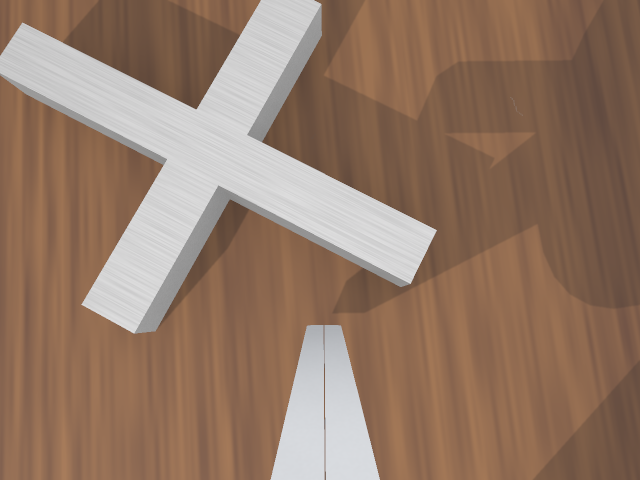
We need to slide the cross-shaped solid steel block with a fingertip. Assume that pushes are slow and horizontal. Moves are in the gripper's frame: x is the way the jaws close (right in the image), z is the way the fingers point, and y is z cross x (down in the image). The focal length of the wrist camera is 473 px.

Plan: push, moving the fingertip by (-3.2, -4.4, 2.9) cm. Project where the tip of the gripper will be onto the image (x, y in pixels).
(203, 133)

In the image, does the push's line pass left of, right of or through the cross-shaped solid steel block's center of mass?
Through it

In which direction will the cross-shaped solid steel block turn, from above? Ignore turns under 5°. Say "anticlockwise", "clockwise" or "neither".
neither

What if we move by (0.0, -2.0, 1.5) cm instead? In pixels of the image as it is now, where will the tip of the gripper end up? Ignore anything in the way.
(323, 235)

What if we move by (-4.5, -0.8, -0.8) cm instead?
(130, 322)

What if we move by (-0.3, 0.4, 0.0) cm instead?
(314, 343)
